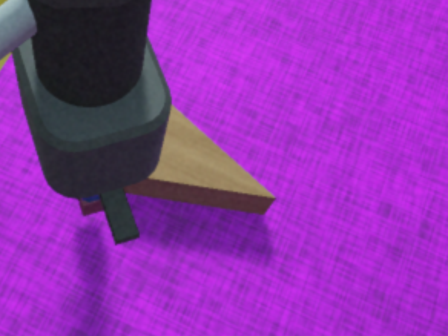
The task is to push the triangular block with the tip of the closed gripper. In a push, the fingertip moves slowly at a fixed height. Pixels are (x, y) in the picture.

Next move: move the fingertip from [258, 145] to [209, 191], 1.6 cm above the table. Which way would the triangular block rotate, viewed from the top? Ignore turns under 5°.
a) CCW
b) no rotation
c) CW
c
